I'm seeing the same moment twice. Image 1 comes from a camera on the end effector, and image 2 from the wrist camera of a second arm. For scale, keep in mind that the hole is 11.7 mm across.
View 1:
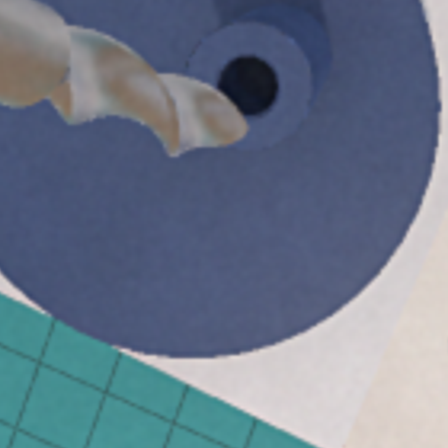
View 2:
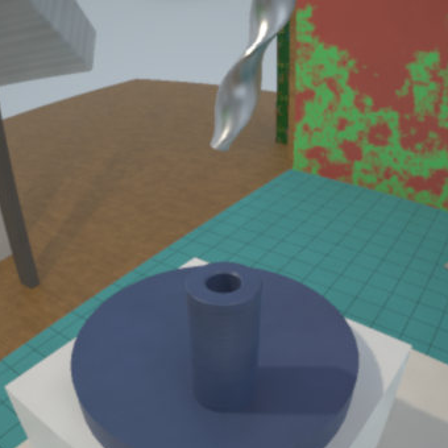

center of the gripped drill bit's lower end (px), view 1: [213, 129]
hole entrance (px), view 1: [247, 86]
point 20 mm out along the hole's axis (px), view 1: [229, 102]
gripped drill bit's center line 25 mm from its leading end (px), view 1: [139, 100]
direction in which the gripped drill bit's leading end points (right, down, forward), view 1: [0.37, 0.29, 0.88]
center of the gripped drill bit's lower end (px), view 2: [219, 146]
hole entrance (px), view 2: [223, 281]
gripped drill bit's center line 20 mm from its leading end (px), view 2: [244, 79]
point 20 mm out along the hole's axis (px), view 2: [222, 226]
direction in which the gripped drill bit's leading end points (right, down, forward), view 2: [-0.32, 0.83, 0.46]
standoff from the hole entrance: 46 mm
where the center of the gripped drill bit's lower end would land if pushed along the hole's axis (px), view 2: [222, 284]
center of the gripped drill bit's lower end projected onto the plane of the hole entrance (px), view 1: [257, 86]
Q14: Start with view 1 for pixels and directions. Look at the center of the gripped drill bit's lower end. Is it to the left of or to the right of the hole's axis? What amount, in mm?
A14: 2 mm right
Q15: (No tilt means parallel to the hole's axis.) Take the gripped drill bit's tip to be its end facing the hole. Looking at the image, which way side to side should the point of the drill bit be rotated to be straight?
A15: Left
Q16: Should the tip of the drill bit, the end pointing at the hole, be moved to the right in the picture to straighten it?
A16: No
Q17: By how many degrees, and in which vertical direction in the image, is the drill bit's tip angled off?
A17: 18° down
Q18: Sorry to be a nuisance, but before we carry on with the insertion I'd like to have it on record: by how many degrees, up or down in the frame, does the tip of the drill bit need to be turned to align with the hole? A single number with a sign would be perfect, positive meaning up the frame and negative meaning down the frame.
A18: +18°
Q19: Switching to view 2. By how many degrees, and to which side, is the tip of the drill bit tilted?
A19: 21° to the left
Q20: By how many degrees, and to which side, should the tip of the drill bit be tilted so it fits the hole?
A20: 21° to the right
